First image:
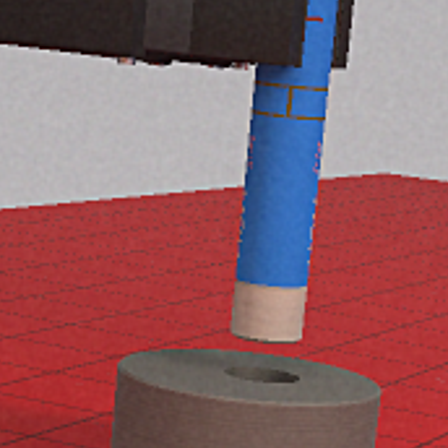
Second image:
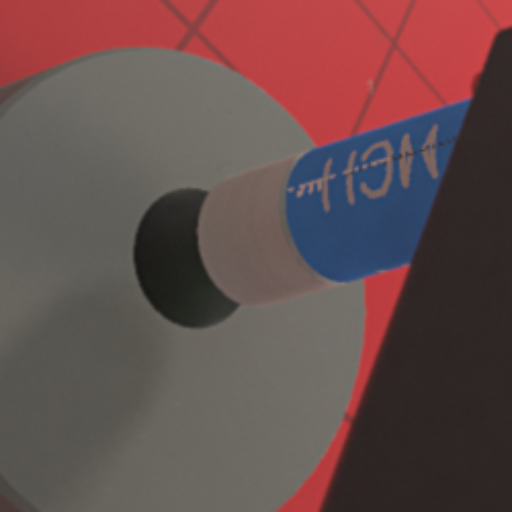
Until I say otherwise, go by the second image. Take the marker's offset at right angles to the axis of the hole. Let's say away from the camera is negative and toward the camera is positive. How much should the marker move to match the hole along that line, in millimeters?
-0.6 mm
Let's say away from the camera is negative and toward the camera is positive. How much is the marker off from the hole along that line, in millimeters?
+0.6 mm
